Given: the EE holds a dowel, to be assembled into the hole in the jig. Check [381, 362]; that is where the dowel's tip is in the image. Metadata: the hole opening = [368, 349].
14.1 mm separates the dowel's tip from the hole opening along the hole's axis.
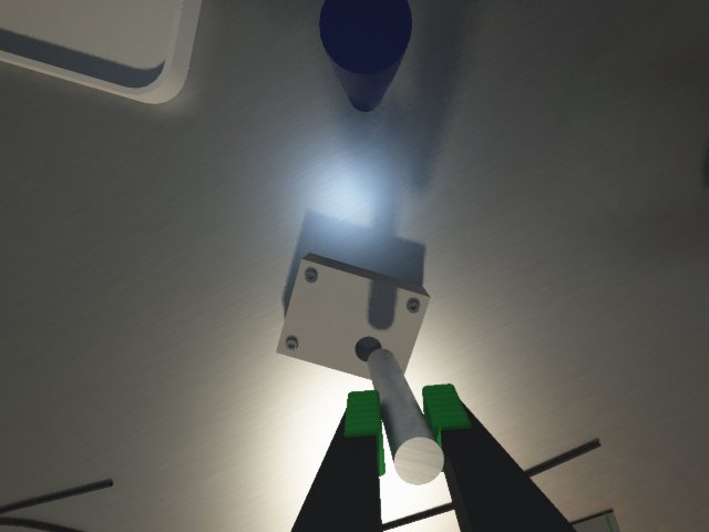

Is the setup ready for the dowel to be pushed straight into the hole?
No. Swing the dowel's rear end 5 deg to the left and 4 deg away from the viewer, pivoting on its tip. Move the dowel 0.47 cm to the left. Then push it straight in.
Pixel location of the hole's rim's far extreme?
[369, 362]
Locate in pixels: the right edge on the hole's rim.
[381, 348]
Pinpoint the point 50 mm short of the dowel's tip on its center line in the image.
[410, 437]
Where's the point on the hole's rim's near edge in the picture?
[367, 336]
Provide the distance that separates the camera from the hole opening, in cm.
15.3 cm
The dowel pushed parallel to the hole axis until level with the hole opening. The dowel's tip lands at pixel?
[380, 348]
